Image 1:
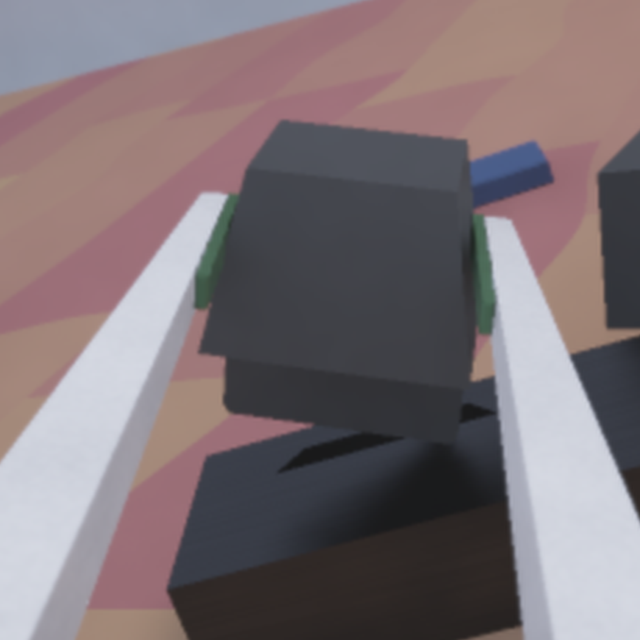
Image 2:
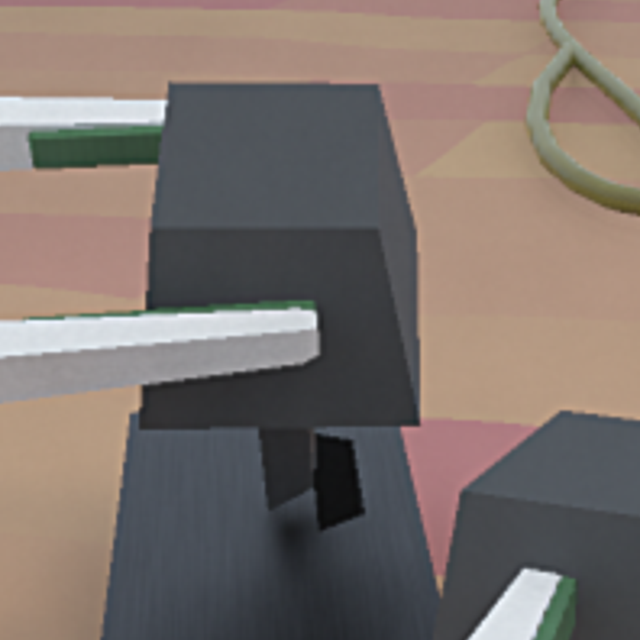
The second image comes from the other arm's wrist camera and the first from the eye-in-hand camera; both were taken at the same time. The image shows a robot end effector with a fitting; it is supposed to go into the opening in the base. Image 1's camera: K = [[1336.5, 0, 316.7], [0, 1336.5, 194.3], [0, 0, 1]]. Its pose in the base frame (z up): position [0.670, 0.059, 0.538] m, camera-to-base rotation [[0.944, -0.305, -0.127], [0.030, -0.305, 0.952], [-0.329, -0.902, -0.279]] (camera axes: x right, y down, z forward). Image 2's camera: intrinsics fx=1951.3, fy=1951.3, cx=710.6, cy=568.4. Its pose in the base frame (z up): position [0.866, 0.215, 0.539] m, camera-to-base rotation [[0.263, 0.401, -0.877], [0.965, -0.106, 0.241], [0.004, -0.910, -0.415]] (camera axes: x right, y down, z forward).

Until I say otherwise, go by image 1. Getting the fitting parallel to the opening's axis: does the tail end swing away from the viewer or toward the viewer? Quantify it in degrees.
Away, 5°

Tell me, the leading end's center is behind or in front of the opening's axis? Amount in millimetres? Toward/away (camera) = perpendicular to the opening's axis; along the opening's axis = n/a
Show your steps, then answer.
Image 1: leading end at (340, 420), opening at (385, 434)
Image 2: leading end at (295, 419), opening at (336, 477)
Let g be the gap along the axis, d the offset away from image 1's camera, and s the offset to the right in image 1
s ≈ -5.1 mm
In image 1 it looks 3.9 mm out along the axis: 0.89 g + 0.45 d + 0.01 s = 3.9
In image 2 it looks -4.2 mm across the axis (right is positive): 0.97 d + 0.22 s = -4.2
Solving: g = 6.0 mm, d = -3.2 mm
Answer: In front, 3.2 mm

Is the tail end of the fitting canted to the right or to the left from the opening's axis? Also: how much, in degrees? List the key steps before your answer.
Leading end at (340, 420)
30 mm back along its center line: (357, 215)
If it were straight, that would be at (266, 224)
The difference has a component of 87.8 px to the right
At about 7.65 px/mm, that's 87.8 / 7.65 = 11.5 mm
Its tail end leans asin(11.5 / 30) = 23° that way, so its leading end points to the left
Answer: Right, 23°

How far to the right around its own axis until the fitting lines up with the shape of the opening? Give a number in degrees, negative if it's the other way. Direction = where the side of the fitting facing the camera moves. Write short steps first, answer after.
Across its leading end, its midline runs from (237, 405) to (446, 434)
Matched to the opening, that would run from (235, 410) to (447, 430)
So it's rolled about 5° to the left
Answer: +5

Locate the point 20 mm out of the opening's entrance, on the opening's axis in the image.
(339, 310)

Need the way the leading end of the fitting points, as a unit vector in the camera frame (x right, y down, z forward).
[-0.07, 0.94, 0.33]

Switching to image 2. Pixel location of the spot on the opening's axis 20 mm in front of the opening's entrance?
(322, 316)

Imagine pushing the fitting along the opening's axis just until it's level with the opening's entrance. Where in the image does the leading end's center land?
(299, 466)

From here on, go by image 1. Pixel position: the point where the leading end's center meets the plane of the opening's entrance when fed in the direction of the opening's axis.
(355, 457)
